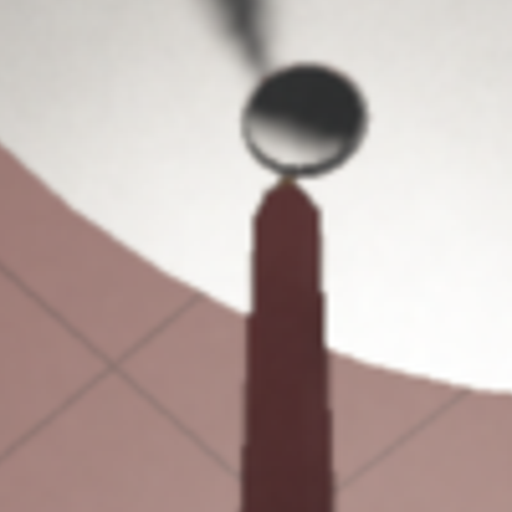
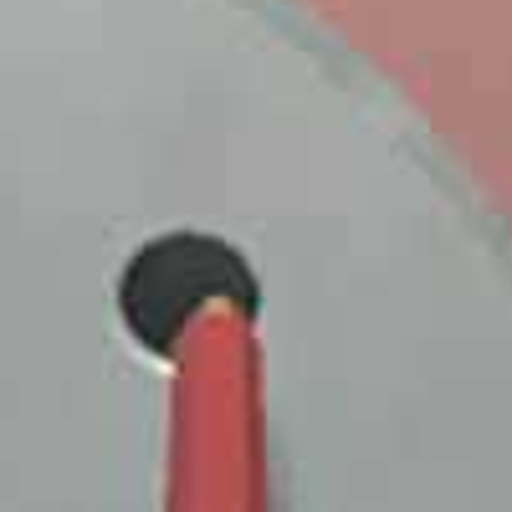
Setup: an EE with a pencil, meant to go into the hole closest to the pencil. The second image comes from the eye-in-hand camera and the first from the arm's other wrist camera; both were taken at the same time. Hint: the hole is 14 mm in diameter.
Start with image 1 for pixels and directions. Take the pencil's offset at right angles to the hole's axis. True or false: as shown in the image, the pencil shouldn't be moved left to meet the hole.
True
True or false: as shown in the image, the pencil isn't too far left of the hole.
False
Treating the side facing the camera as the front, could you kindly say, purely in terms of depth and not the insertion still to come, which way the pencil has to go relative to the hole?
Toward the front
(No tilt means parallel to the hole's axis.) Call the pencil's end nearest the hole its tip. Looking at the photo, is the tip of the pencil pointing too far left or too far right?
It's pointing too far right.
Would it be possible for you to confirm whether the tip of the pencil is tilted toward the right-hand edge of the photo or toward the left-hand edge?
It is tilted toward the right-hand edge.
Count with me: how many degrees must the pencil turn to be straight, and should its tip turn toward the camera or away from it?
6 degrees, toward the camera.
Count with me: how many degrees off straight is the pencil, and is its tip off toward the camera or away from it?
6 degrees, away from the camera.
